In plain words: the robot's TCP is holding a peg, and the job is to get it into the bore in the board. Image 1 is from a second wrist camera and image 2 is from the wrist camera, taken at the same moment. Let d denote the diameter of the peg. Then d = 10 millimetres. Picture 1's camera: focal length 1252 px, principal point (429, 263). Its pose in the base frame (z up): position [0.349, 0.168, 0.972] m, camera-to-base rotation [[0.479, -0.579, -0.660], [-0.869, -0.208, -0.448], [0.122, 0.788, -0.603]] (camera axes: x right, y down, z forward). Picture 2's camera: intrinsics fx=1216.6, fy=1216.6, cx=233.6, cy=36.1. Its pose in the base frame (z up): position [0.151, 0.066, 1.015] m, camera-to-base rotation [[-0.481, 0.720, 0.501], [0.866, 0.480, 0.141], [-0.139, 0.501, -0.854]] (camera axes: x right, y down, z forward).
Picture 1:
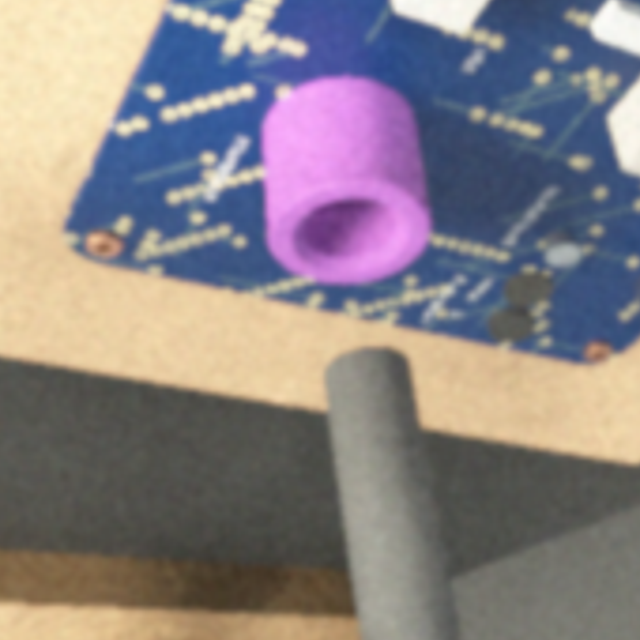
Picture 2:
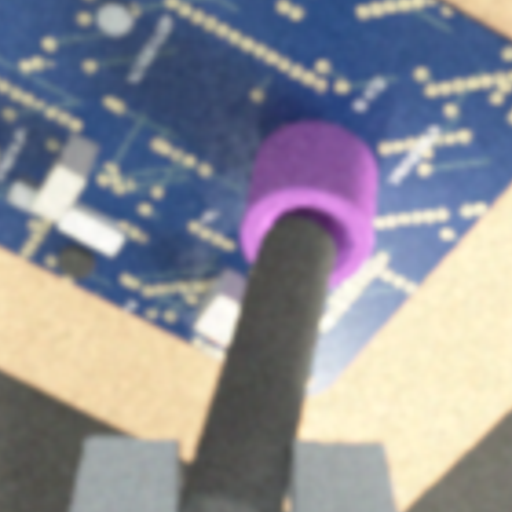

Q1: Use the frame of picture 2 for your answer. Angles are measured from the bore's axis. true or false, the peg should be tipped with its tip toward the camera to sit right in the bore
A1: true

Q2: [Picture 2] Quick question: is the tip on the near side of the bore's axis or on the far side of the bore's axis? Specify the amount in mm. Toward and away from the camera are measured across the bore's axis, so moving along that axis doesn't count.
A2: 8.6 mm to the near side

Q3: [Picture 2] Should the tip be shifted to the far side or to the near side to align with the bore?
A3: far side

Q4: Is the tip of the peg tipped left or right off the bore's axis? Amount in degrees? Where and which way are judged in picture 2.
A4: 3.5° right

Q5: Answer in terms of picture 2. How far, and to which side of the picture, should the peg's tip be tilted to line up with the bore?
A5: 3.5° to the left
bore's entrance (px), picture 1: (350, 236)
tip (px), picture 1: (365, 364)
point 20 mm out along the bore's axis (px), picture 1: (367, 385)
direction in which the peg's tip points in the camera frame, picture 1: [-0.17, -0.85, 0.50]
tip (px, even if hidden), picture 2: (297, 249)
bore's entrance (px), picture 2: (305, 241)
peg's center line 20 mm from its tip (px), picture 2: (272, 346)
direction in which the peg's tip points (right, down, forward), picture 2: [0.19, -0.39, 0.90]
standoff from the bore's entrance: 11.9 mm
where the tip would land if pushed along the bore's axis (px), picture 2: (305, 192)
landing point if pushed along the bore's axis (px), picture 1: (356, 281)
